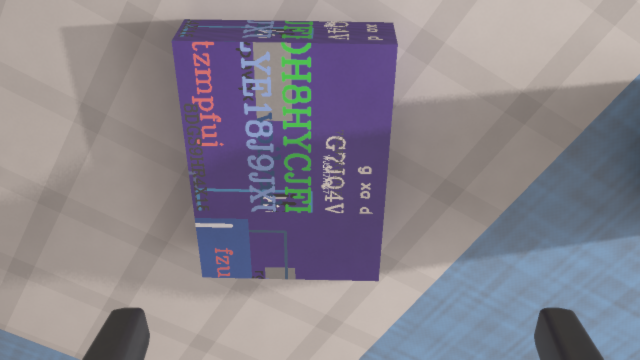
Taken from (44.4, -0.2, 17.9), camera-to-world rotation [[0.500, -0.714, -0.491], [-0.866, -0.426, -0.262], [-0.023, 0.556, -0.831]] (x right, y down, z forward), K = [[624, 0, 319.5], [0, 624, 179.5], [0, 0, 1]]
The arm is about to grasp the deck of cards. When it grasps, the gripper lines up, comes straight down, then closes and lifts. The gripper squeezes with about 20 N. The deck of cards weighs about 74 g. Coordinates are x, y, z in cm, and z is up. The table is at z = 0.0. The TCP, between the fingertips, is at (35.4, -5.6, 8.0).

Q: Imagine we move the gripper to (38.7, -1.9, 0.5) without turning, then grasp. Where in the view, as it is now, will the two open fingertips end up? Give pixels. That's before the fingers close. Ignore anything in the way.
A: (133, 10) and (443, 5)

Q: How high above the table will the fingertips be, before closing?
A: 0.5 cm

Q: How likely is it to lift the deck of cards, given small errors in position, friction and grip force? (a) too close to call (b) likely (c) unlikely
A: c

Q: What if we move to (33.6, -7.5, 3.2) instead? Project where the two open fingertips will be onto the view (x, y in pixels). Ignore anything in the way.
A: (218, 267) and (502, 266)

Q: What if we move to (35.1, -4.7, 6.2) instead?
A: (125, 263) and (479, 263)
